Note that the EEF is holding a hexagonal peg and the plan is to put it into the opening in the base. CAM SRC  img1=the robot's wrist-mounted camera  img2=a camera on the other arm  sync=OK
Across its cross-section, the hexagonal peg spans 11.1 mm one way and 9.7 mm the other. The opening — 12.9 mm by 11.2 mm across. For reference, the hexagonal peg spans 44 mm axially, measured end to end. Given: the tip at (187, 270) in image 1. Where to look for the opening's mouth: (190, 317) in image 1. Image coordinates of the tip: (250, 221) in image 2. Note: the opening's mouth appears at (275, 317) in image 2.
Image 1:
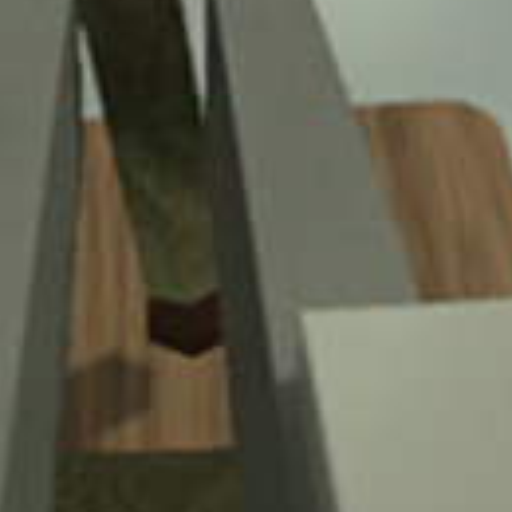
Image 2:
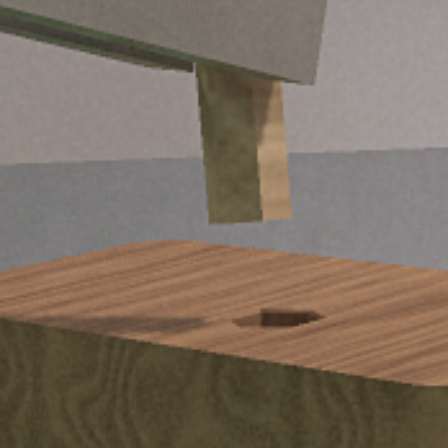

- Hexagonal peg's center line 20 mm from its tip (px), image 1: (159, 136)
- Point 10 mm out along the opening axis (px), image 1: (188, 264)
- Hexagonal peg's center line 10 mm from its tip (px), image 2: (243, 142)
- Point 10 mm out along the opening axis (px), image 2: (272, 242)
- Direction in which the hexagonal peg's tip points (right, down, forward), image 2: [0.08, 0.97, 0.24]
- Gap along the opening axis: 13.3 mm
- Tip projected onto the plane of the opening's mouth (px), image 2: (255, 322)
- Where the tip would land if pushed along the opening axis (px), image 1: (189, 340)
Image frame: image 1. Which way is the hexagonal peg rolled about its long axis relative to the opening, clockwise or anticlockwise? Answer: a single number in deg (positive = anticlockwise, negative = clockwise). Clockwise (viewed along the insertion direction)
0
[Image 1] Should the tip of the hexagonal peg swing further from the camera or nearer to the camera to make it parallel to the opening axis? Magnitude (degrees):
5° further
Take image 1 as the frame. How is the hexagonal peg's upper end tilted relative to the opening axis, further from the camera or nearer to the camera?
Further
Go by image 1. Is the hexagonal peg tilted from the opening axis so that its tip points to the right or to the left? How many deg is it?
7° right
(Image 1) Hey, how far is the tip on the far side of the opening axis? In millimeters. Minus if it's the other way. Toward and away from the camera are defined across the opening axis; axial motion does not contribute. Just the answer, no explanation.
-3.8
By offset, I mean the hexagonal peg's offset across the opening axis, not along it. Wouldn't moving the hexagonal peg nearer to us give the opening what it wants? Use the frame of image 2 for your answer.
No
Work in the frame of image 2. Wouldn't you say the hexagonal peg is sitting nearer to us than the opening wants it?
Yes
